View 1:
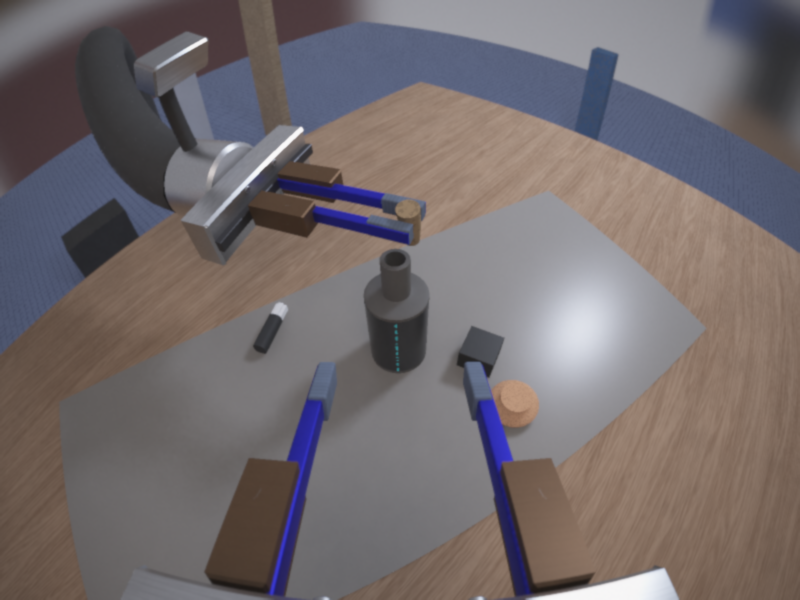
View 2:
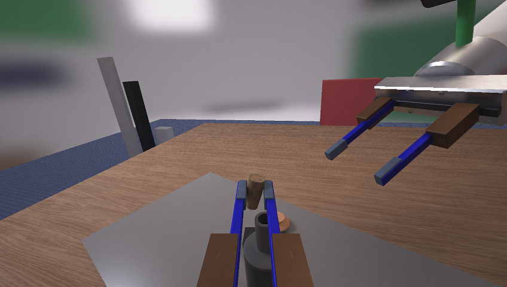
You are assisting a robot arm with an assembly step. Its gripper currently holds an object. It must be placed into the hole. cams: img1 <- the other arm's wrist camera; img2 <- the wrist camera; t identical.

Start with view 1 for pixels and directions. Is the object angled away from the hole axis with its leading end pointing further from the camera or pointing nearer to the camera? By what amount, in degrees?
Further, 11 degrees
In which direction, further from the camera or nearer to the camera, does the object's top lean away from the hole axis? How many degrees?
Nearer, 11 degrees
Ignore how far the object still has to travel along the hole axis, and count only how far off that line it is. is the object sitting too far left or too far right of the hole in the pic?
too far right
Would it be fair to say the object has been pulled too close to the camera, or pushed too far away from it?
pushed
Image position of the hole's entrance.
(395, 258)
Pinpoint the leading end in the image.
(411, 239)
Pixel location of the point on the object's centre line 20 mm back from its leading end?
(409, 221)
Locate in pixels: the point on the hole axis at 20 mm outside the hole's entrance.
(394, 237)
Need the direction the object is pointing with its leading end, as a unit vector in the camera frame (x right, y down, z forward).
[0.10, 0.47, 0.88]
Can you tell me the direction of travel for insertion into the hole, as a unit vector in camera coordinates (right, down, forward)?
[0.02, 0.64, 0.77]
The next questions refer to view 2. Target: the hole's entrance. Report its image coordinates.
(265, 218)
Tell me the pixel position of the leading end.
(251, 206)
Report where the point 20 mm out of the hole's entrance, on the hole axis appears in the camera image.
(264, 201)
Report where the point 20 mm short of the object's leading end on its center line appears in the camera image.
(255, 189)
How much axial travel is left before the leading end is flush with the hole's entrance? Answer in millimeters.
9.7 mm
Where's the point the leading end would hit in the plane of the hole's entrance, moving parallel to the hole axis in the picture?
(252, 213)
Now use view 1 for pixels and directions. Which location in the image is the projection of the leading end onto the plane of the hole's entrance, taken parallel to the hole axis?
(411, 249)
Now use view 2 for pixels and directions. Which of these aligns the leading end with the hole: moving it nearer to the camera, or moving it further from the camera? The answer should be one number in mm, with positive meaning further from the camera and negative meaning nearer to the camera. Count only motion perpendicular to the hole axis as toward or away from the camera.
-7.9
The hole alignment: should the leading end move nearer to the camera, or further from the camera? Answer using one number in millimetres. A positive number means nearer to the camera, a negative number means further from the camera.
7.9
